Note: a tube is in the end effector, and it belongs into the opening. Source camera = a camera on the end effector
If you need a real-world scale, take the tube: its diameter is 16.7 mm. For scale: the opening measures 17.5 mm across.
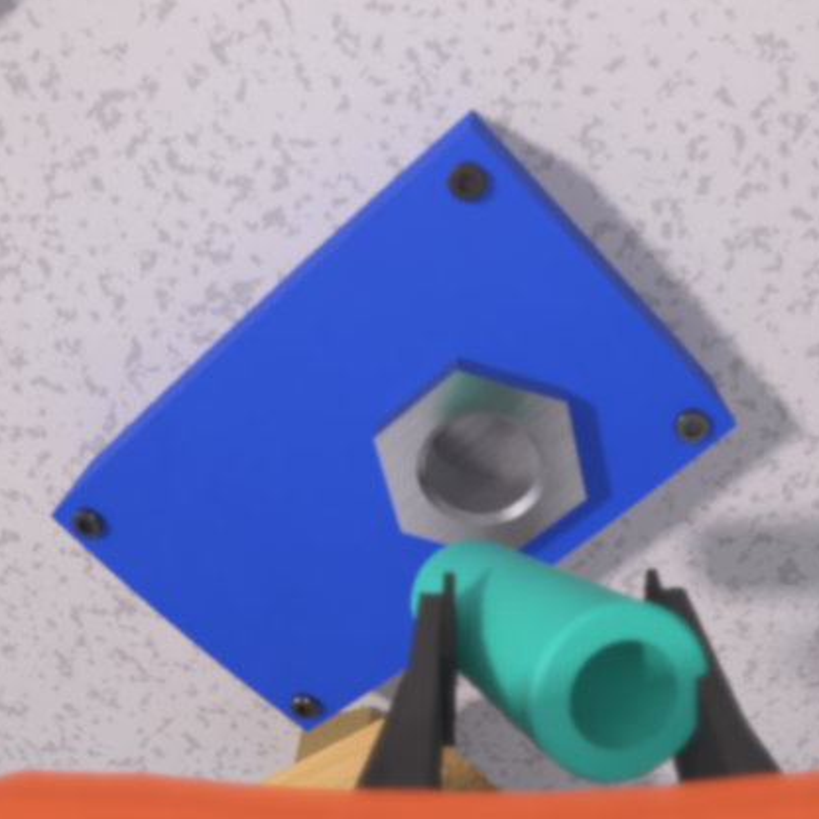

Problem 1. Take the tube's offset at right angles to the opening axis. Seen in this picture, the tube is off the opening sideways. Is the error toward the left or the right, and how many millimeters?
Toward the left, 1.0 mm
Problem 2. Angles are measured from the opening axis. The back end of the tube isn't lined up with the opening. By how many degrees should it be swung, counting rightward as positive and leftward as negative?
-15°
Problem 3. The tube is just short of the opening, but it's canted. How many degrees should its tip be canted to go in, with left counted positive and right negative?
-15°
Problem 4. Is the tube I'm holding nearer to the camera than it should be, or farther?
It's farther than it should be.
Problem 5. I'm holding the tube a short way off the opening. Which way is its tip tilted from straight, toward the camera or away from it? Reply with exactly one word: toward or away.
away
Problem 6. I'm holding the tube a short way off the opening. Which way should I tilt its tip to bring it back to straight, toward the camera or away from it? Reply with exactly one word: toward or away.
toward
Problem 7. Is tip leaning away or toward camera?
away
